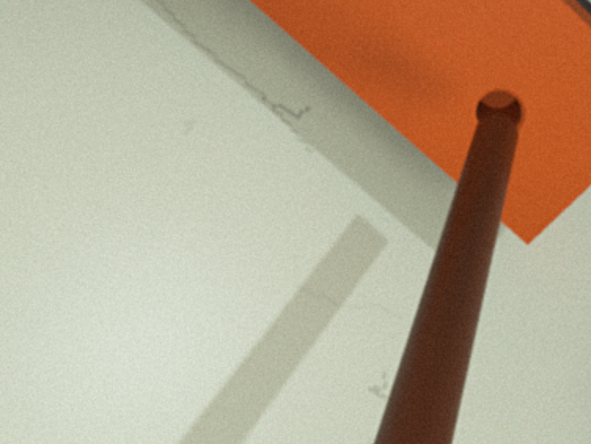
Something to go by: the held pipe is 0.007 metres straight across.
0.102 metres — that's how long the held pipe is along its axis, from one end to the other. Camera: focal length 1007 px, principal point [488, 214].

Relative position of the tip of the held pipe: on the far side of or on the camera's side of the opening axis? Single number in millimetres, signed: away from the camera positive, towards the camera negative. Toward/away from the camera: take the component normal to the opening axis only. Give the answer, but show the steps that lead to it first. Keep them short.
Tip at [496, 134], opening at [498, 114]
Gap along the axis ≈ 7.6 mm
Pushed straight in, it lands at [496, 120]
Its miss has a component of 6.3 px away from the camera
Scale that way ≈ 5.81 px/mm
Offset = 6.3 / 5.81 = 1.1 mm
Answer: 1.1

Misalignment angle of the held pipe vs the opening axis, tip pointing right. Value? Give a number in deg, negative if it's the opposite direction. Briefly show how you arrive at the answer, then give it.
Tip at [496, 134]
50 mm back along its center line: [452, 298]
If it were straight, that would be at [501, 271]
The difference has a component of 50.2 px left
At about 8.79 px/mm, that's 50.2 / 8.79 = 5.7 mm
Its tail end leans asin(5.7 / 50) = 7° that way, so its tip points right
Answer: 7

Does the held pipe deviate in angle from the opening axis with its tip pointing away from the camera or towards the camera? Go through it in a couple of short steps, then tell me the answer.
If it were straight, the held pipe would be seen about 18° from end-on
It's seen about 23° from end-on
Its tail end leans 23 - 18 = 5° away from the camera, so its tip points towards the camera
Answer: Towards
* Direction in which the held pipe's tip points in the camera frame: [0.11, -0.45, 0.89]
